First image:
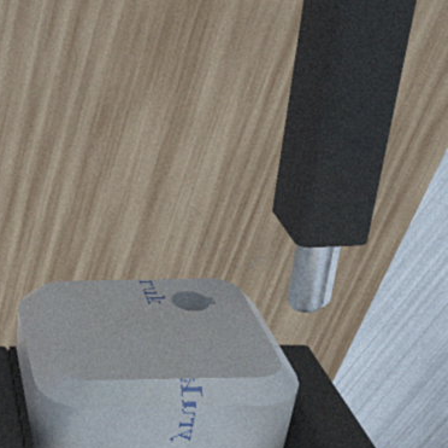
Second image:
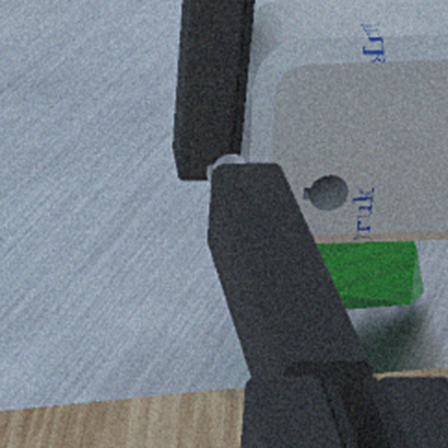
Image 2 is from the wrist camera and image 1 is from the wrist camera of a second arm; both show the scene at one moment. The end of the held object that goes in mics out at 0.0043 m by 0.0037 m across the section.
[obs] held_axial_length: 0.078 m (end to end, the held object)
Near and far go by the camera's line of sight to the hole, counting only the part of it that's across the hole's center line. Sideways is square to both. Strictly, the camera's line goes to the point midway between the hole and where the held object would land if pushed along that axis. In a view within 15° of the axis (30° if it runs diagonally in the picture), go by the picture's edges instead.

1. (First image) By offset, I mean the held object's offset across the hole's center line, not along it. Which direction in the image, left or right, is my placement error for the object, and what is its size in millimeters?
Right, 11.5 mm
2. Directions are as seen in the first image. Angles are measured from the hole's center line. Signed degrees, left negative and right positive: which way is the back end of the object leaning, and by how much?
-3°
